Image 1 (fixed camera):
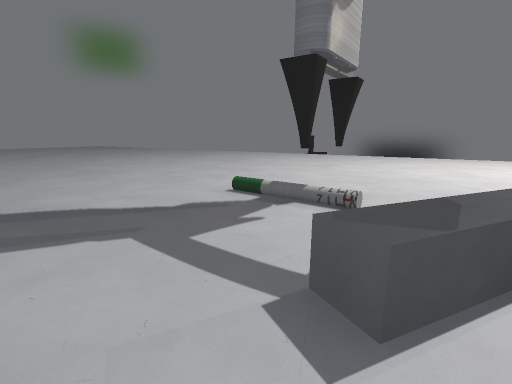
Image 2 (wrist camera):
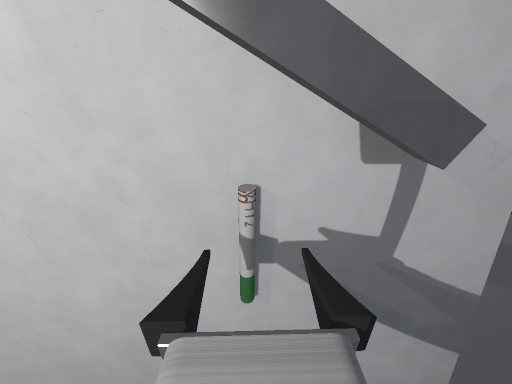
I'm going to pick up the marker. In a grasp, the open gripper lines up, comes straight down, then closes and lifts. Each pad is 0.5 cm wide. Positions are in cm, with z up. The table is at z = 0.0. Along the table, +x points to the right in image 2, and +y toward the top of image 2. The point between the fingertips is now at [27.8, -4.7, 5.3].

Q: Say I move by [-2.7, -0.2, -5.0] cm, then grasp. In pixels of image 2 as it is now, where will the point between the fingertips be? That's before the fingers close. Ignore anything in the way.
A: [227, 217]

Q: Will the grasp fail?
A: Yes.

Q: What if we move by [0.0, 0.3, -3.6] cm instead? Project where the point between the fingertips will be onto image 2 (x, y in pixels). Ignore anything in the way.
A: [255, 221]

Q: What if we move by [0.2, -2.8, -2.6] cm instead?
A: [257, 255]

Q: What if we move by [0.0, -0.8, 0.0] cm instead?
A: [256, 258]

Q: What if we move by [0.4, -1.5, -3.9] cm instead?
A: [259, 235]
